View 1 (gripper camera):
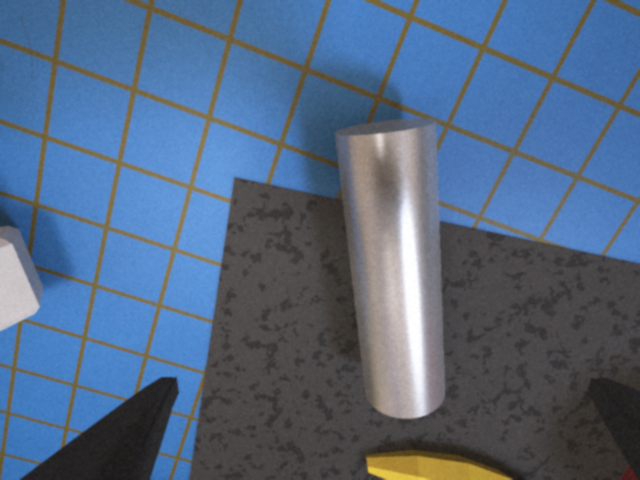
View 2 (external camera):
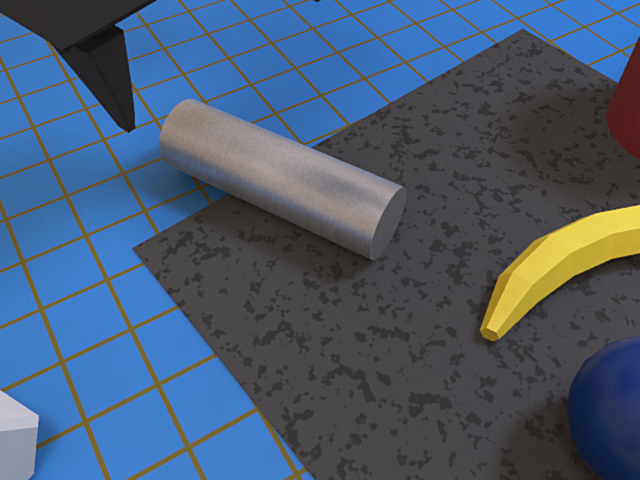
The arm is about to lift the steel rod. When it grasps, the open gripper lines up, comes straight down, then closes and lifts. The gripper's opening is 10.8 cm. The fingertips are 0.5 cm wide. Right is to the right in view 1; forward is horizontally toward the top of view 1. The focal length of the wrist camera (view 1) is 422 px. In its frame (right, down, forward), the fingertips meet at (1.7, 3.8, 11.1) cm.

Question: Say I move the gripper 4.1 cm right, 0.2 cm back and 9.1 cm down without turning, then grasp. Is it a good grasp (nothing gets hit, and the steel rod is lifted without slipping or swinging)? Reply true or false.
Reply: true

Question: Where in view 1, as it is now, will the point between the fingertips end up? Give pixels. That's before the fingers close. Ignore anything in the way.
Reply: (443, 256)
